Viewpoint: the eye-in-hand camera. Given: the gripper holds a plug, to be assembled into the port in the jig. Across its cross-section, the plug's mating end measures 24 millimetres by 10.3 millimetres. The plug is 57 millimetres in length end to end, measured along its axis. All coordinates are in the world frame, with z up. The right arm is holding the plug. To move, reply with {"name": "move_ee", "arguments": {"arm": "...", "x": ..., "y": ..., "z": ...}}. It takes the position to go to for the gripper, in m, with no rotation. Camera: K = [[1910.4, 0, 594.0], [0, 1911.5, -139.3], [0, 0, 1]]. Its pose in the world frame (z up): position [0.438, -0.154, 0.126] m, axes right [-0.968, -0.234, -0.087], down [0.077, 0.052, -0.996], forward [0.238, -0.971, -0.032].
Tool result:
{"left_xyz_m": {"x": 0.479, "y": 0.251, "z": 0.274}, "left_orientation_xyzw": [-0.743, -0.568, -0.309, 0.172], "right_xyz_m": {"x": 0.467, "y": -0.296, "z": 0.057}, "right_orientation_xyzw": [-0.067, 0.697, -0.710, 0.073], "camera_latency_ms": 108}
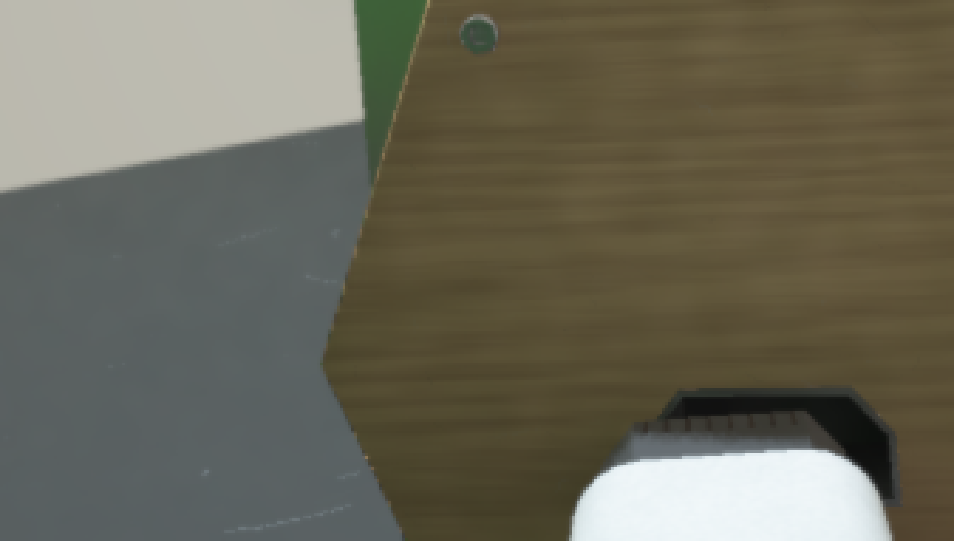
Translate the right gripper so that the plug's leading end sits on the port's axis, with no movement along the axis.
{"name": "move_ee", "arguments": {"arm": "right", "x": 0.463, "y": -0.296, "z": 0.057}}
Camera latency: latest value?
108 ms
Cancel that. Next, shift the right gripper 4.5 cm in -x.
{"name": "move_ee", "arguments": {"arm": "right", "x": 0.422, "y": -0.296, "z": 0.057}}
